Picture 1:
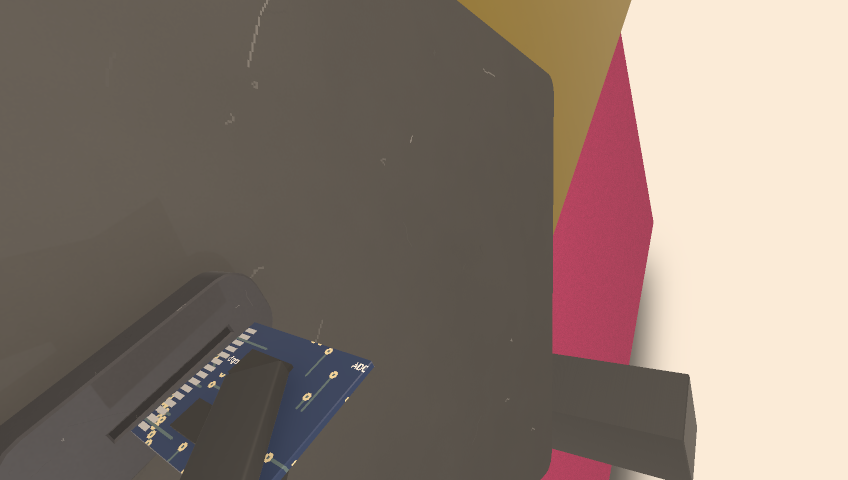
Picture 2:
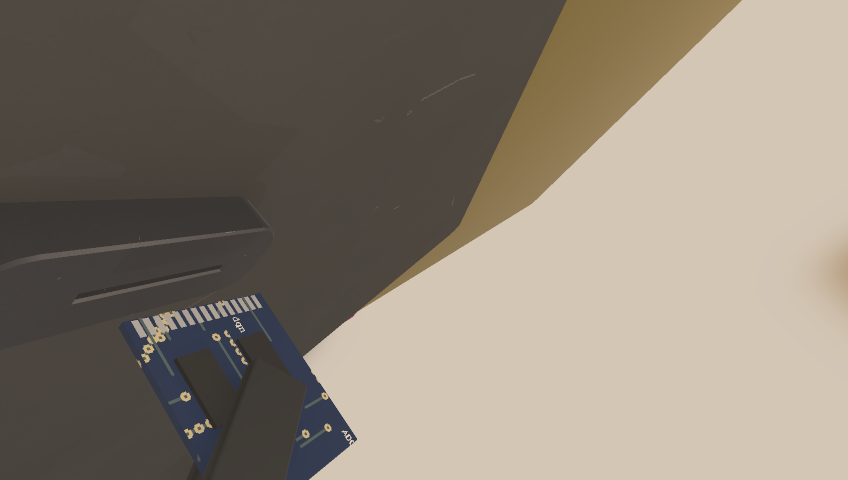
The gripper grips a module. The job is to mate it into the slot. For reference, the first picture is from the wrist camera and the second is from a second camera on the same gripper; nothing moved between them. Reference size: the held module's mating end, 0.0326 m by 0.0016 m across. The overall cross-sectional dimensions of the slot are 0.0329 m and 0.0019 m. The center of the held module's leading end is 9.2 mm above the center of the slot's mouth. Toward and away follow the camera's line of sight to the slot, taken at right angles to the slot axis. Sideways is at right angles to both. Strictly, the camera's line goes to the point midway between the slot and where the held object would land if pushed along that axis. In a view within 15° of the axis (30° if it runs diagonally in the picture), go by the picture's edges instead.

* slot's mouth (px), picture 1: (177, 378)
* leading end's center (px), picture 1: (200, 373)
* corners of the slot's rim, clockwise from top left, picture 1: (109, 434), (228, 326), (232, 332), (115, 440)
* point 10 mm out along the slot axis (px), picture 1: (199, 386)
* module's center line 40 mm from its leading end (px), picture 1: (313, 432)
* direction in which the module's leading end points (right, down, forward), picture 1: [-0.79, -0.08, 0.61]
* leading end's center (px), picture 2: (199, 306)
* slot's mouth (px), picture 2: (161, 280)
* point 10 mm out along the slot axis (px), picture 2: (189, 317)
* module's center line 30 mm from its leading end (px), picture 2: (277, 431)
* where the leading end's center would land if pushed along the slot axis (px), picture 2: (174, 273)
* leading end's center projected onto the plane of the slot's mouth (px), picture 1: (179, 366)

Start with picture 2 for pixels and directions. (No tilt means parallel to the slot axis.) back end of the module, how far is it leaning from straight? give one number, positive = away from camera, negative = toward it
-2°

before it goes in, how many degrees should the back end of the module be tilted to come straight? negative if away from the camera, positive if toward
-2°

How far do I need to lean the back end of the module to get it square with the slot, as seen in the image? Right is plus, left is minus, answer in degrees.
4°

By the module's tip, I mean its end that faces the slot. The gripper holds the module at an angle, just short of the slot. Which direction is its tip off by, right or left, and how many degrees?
Right, 4 degrees
